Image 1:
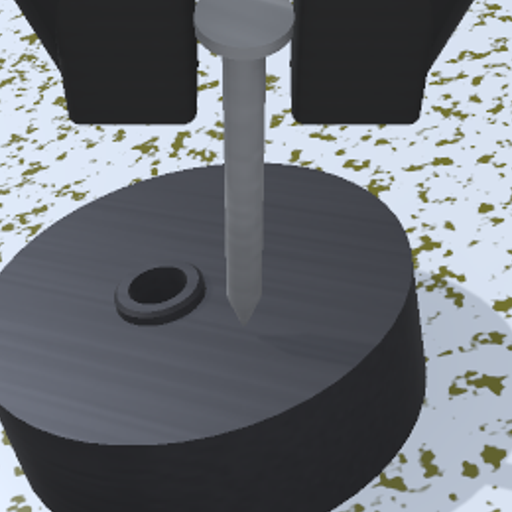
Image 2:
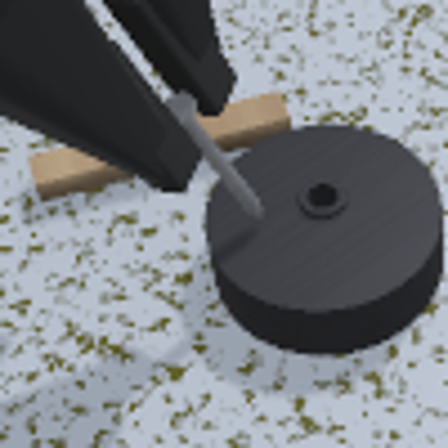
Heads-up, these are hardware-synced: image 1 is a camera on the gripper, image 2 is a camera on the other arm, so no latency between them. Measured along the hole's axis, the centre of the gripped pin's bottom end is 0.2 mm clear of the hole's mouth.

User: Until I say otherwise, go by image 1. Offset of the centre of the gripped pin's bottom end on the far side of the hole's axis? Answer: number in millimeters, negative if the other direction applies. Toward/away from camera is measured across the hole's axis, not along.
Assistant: -9.6
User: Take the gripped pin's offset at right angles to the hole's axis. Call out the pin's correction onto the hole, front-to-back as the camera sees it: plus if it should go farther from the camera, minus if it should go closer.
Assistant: +9.6 mm
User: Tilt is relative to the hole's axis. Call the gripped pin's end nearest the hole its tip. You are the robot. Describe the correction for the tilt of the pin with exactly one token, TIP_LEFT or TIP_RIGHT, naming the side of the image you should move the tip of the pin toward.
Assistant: TIP_RIGHT
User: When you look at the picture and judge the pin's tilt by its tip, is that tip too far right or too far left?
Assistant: The tip is too far left.
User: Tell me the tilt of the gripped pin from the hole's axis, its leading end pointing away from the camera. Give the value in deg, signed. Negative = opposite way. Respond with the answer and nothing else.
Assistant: 17.0
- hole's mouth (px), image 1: (157, 285)
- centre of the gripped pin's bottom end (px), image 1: (244, 323)
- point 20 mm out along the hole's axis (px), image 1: (100, 97)
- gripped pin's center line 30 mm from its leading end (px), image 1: (244, 60)
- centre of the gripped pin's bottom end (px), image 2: (262, 218)
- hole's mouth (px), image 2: (322, 196)
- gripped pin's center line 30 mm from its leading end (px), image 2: (187, 122)
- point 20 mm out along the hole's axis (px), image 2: (314, 121)
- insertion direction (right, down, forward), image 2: [0.05, 0.59, 0.80]
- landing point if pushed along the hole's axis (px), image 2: (262, 219)
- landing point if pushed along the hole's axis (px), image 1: (244, 325)
